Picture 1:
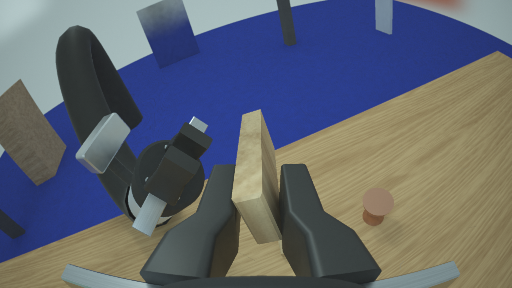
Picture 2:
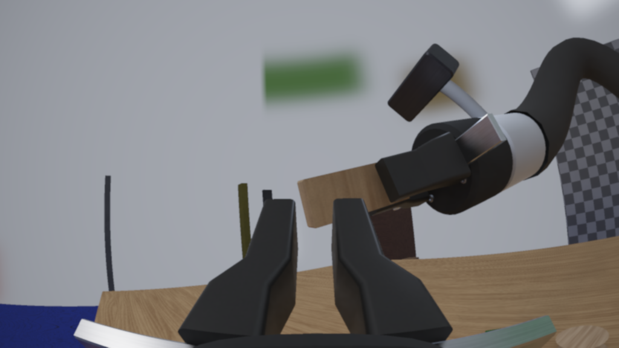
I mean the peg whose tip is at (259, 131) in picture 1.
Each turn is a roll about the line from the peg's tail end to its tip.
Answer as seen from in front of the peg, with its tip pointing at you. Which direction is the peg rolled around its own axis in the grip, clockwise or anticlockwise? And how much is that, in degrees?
18 deg clockwise

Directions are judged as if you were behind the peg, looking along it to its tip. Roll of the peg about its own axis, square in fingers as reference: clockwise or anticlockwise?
anticlockwise

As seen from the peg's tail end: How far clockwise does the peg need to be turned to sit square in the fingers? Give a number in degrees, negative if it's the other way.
18
